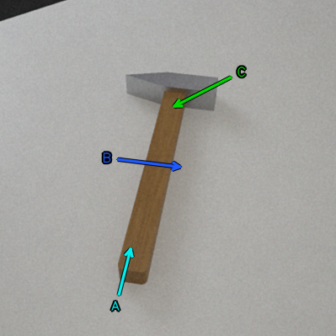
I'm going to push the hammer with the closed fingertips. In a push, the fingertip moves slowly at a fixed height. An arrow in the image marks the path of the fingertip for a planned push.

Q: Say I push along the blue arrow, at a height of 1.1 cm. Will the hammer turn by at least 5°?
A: Yes.
